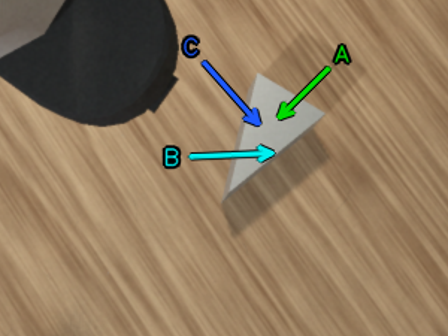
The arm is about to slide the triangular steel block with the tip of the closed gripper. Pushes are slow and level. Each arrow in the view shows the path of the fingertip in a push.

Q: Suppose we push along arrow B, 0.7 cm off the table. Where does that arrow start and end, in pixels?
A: From (191, 156) to (271, 153)

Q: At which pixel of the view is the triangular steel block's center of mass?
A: (265, 133)

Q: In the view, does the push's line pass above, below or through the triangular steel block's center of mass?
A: Below it

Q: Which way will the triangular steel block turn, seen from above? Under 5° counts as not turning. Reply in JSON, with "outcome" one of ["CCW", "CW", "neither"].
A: {"outcome": "CCW"}
